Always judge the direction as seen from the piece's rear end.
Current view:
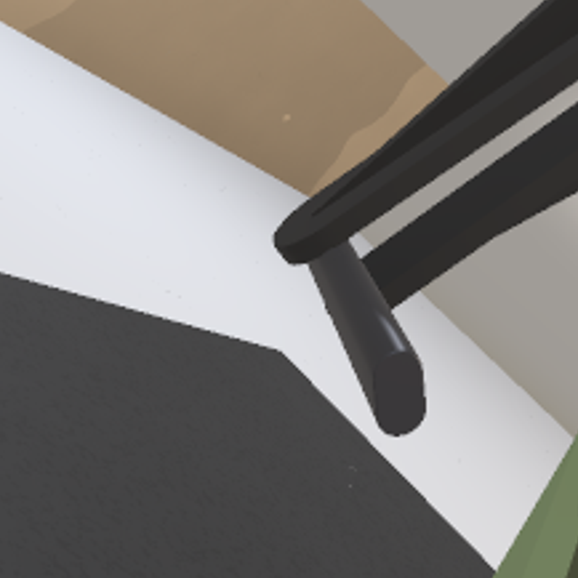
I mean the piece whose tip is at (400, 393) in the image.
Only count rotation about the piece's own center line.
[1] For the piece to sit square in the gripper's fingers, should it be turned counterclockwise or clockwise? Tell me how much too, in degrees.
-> 28.1° clockwise
